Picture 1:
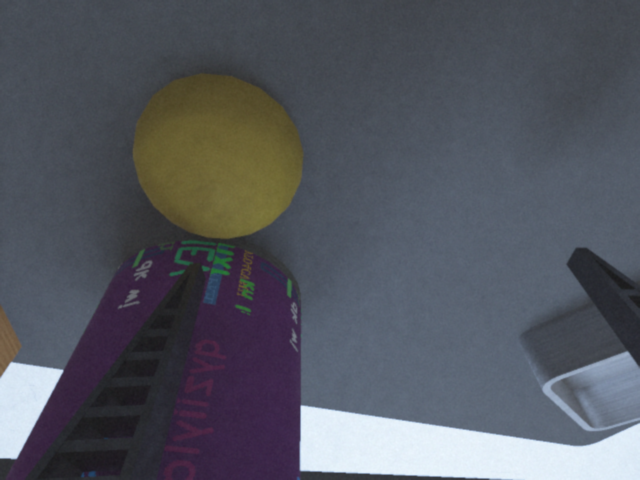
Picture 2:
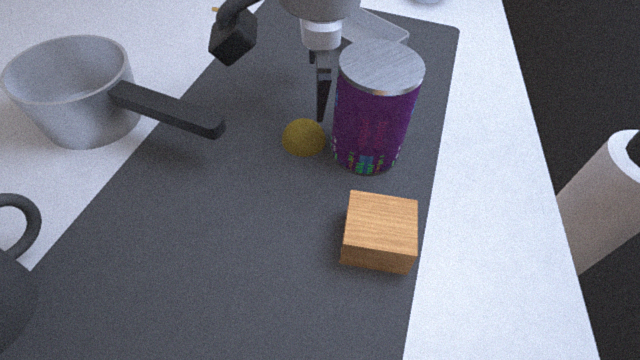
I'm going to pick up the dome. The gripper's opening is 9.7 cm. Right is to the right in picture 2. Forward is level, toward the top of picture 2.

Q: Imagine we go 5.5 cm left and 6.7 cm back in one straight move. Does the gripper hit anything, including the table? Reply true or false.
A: false
